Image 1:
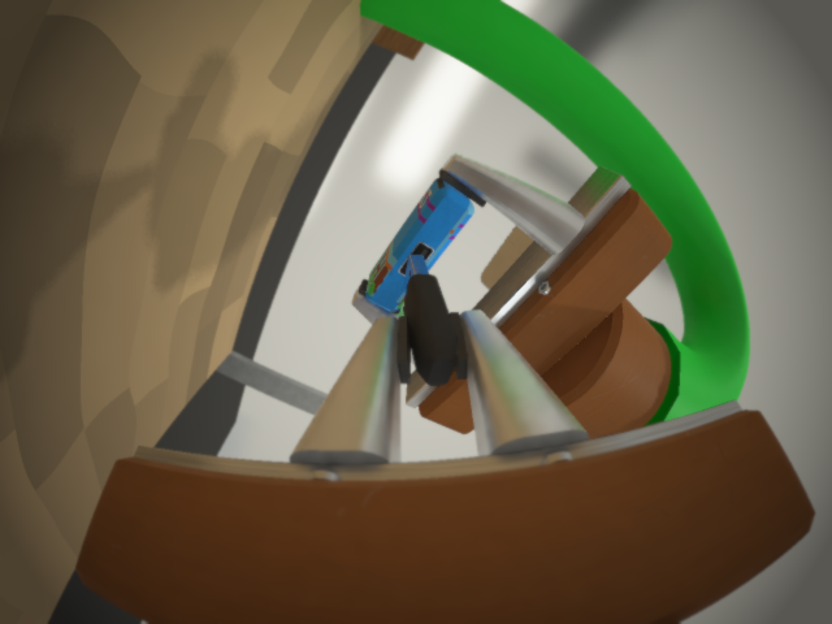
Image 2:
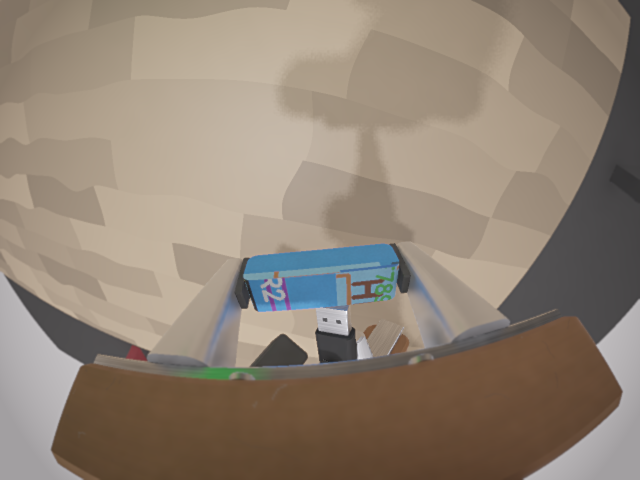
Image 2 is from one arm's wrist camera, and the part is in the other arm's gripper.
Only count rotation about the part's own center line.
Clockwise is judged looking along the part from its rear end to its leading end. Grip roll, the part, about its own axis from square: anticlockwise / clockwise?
Clockwise
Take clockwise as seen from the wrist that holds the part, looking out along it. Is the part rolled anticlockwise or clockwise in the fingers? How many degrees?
Clockwise, 15°
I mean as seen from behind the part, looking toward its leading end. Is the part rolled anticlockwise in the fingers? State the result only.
No
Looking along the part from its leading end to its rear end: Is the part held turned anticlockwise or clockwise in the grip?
Anticlockwise
